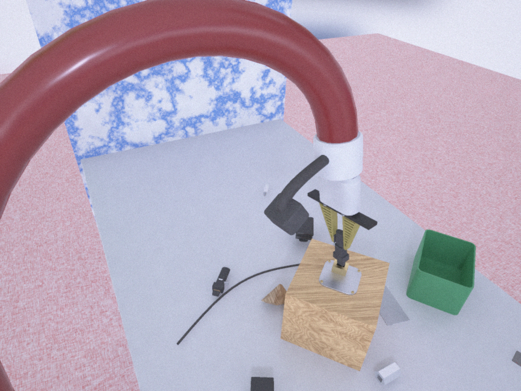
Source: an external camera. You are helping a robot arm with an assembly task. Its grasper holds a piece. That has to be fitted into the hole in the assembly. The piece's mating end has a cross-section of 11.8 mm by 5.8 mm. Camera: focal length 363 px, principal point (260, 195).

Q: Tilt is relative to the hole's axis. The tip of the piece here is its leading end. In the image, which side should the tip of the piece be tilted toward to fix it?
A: Left
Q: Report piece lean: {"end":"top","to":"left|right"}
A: {"end":"top","to":"left"}
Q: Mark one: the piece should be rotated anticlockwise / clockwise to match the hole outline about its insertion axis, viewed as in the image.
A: anticlockwise
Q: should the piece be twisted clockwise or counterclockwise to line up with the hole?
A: counterclockwise
